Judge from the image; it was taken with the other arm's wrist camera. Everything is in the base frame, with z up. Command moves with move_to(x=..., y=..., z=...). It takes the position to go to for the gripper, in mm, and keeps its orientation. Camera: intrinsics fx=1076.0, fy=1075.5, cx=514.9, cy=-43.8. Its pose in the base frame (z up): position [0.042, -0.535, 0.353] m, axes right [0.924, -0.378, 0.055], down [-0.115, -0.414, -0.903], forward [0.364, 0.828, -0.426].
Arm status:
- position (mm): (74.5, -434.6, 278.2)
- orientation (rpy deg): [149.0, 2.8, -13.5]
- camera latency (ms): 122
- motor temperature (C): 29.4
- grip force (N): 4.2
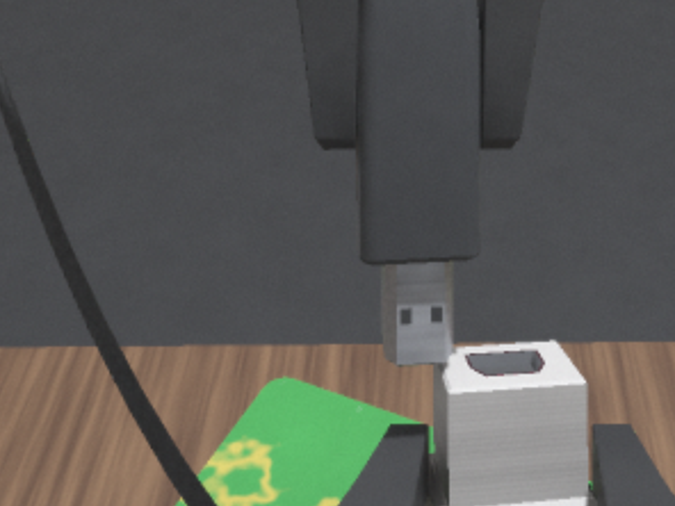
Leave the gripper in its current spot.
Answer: move_to(x=74.5, y=-434.6, z=278.2)
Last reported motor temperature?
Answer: 29.4 C
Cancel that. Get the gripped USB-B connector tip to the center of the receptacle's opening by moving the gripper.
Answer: move_to(x=84.3, y=-438.3, z=277.3)
